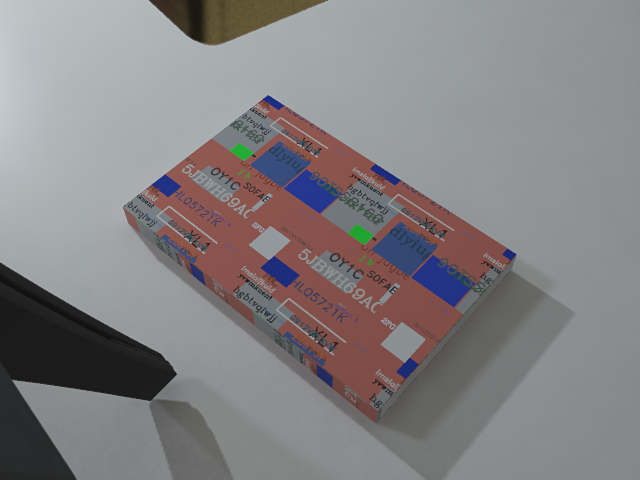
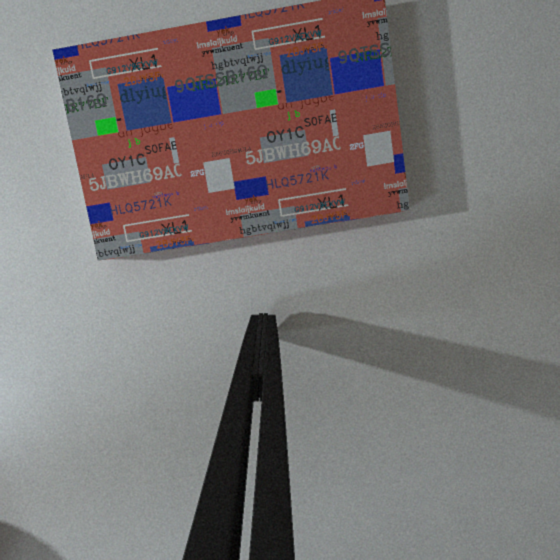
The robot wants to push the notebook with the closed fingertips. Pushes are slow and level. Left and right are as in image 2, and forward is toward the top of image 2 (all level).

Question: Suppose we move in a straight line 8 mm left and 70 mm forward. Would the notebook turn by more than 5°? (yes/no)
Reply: no

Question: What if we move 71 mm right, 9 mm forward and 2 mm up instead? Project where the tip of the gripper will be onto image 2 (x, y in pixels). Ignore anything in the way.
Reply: [422, 306]
